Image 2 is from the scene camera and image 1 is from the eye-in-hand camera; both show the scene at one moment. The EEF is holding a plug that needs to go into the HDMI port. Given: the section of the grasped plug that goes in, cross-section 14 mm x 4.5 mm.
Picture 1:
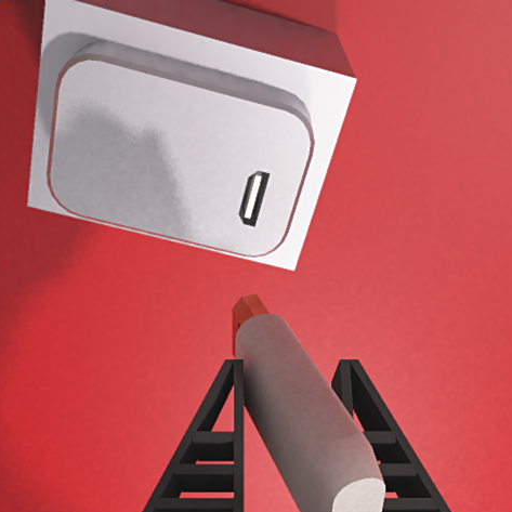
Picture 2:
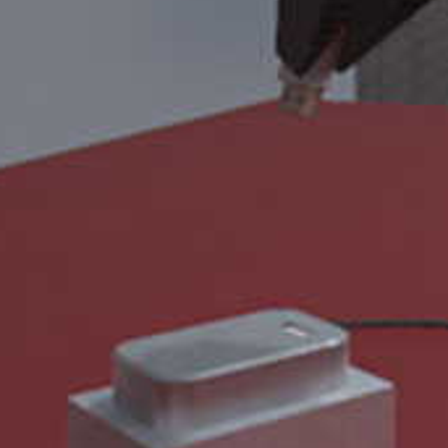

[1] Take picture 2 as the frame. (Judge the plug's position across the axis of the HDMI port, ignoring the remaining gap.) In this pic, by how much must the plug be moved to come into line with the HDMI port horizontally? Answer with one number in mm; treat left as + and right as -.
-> -1.0 mm
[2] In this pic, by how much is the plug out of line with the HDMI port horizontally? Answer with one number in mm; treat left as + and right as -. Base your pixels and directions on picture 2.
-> +1.0 mm
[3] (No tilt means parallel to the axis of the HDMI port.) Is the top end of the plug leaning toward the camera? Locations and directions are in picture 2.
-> No
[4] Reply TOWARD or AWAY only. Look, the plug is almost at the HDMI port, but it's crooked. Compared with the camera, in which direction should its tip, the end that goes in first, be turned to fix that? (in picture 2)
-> AWAY
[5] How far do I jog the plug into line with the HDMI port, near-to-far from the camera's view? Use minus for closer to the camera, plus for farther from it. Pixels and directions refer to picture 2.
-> +0.6 mm
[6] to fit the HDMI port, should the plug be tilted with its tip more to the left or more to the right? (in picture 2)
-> right
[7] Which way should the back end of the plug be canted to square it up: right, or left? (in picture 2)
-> It should be canted left.
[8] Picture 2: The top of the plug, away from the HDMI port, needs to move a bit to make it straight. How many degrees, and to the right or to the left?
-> 15° to the left
